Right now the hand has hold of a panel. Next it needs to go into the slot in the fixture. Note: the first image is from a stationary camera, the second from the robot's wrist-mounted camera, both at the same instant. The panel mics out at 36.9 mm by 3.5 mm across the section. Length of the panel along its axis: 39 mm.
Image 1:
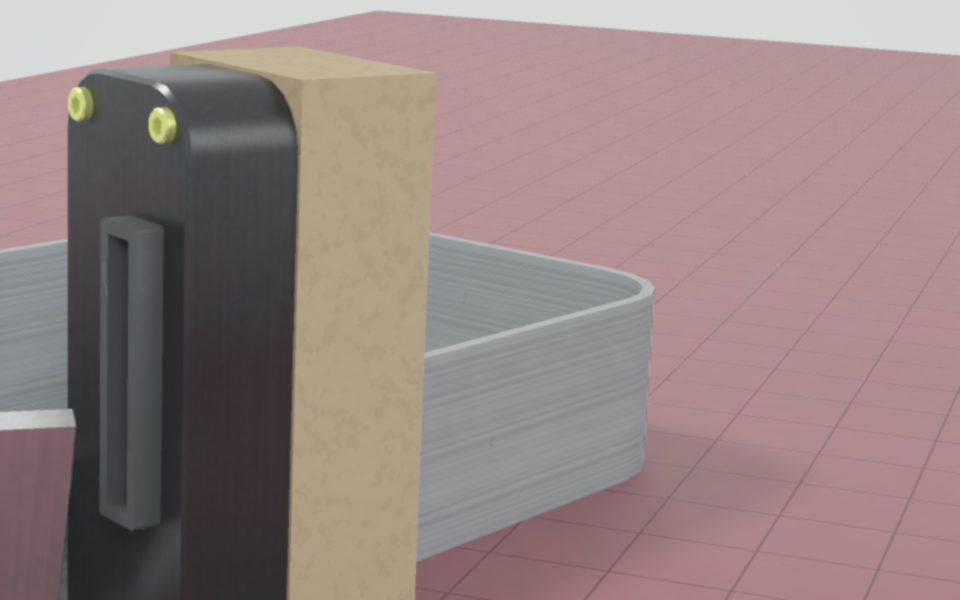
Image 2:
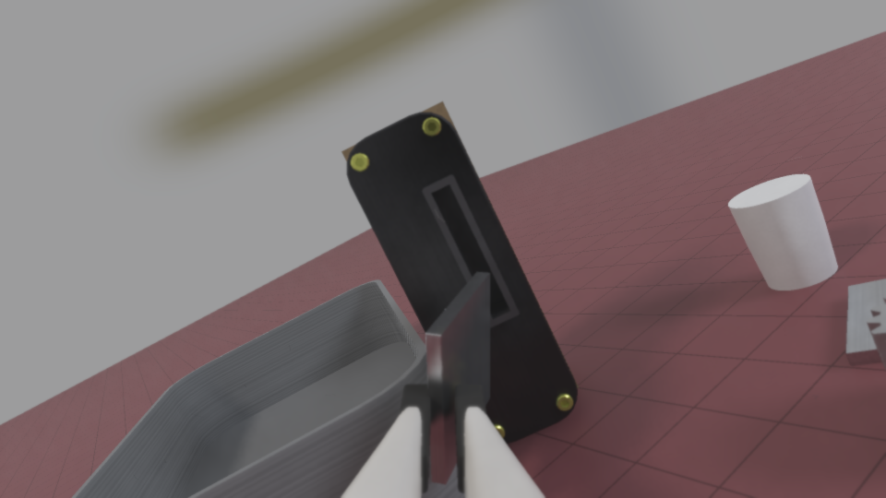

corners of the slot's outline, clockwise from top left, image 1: x=107, y=233, x=128, y=240, x=126, y=514, x=106, y=504
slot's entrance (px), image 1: x=117, y=375
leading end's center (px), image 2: x=483, y=336
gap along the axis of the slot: 4 mm
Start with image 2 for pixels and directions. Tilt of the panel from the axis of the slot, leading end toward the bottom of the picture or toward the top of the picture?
up
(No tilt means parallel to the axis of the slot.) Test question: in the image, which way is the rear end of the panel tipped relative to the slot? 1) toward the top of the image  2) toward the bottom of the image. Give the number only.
2
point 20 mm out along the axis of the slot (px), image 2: x=474, y=266
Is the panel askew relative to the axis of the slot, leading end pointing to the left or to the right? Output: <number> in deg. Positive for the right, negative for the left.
+19
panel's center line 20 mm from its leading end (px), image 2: x=461, y=370
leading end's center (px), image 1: x=65, y=514
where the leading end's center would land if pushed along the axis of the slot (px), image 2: x=483, y=331
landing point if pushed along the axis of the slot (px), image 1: x=92, y=509
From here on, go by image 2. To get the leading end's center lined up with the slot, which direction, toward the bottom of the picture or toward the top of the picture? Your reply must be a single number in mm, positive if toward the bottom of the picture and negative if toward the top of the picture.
-22
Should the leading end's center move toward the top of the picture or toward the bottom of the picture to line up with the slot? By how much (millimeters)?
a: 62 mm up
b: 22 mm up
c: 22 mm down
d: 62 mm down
b
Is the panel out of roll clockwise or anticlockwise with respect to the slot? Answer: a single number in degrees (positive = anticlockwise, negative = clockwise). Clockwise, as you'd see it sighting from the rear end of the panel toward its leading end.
-26
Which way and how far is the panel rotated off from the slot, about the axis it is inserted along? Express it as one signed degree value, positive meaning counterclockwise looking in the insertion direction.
-26°
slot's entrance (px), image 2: x=471, y=253
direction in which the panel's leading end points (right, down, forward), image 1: [0.94, -0.03, 0.33]
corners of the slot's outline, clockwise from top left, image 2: x=431, y=193, x=449, y=184, x=510, y=311, x=492, y=319
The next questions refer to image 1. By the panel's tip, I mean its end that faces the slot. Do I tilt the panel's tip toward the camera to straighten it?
No.
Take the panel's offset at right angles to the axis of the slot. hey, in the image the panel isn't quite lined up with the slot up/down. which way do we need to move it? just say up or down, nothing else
up
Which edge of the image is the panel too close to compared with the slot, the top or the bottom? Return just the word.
bottom
